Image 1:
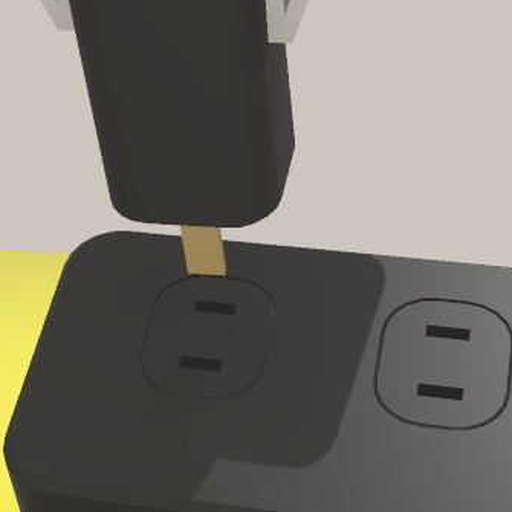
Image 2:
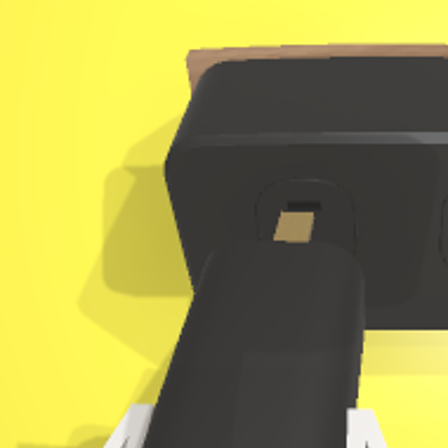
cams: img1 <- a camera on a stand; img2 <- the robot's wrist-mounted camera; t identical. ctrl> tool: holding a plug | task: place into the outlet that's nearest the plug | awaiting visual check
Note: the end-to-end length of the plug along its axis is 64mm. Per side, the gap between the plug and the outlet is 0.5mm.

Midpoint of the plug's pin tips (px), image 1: [215, 246]
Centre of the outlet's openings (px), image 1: [207, 335]
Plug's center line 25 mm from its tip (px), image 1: [197, 134]
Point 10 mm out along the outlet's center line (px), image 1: [203, 298]
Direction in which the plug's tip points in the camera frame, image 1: [0.17, 0.71, 0.68]
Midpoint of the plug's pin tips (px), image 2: [300, 239]
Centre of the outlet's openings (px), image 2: [306, 228]
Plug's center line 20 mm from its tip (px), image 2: [284, 309]
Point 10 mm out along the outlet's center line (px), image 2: [302, 259]
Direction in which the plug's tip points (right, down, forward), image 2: [0.05, -0.66, 0.75]
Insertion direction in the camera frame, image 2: [0.00, -0.71, 0.71]
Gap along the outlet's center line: 13.5 mm
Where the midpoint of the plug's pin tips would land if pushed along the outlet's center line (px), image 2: [306, 197]
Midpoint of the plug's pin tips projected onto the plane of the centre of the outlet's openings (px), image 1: [220, 297]
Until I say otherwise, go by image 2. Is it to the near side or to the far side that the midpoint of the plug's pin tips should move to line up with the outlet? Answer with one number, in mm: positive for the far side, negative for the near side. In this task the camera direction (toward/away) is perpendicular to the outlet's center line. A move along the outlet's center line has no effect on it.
8.7
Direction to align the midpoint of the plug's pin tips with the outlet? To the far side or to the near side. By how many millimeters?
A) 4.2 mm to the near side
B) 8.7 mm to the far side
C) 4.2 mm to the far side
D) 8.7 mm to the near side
B
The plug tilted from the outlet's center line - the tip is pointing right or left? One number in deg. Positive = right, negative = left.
3.5
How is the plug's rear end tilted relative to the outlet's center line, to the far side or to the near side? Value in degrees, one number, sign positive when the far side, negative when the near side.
-3.0
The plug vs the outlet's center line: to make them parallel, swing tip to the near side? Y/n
Yes
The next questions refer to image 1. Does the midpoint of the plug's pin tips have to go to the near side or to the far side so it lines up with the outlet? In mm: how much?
8.2 mm to the near side
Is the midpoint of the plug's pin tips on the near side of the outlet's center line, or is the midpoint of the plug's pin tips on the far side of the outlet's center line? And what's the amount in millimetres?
8.2 mm to the far side
